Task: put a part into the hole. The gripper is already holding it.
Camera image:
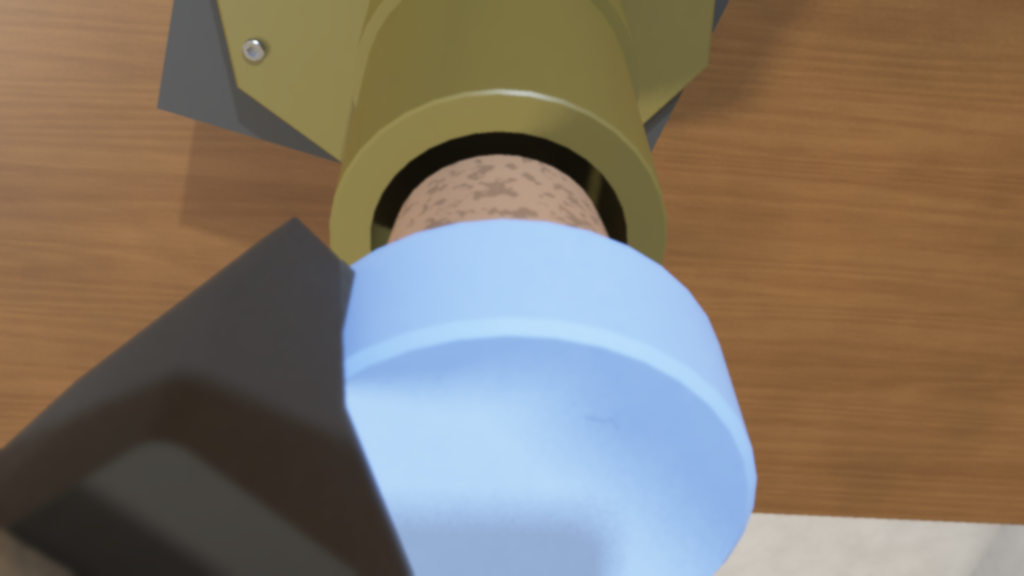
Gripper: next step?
It's lined up and straight, so push it straight in.
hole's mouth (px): (499, 246)
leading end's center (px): (498, 248)
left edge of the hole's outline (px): (370, 248)
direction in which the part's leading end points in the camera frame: [-0.03, -0.61, 0.80]

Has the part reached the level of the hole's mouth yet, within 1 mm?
yes
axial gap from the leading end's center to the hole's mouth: 0.3 mm
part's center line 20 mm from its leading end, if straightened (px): (500, 348)
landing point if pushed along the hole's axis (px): (498, 247)
